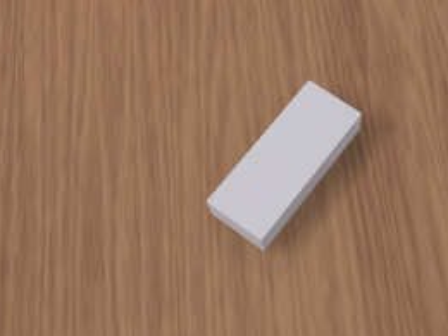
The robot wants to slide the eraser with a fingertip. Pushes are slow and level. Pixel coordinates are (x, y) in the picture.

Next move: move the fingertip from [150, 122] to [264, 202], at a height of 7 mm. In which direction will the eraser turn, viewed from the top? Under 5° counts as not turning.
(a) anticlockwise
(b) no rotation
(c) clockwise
a
